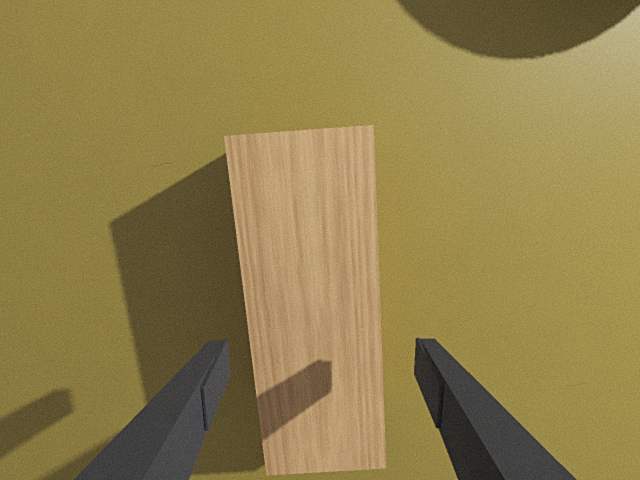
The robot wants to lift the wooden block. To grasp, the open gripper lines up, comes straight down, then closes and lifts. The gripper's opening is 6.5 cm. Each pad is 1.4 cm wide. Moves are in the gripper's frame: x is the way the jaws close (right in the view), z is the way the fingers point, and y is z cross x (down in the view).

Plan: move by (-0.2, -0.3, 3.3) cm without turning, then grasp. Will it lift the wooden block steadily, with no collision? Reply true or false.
true

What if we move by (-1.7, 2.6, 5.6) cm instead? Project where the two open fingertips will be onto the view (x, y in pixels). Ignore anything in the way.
(224, 345) and (352, 344)

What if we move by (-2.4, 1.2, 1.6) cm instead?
(179, 364) and (342, 363)

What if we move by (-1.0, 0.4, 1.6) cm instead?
(213, 345) and (378, 343)

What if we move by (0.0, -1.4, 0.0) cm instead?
(226, 321) and (416, 320)
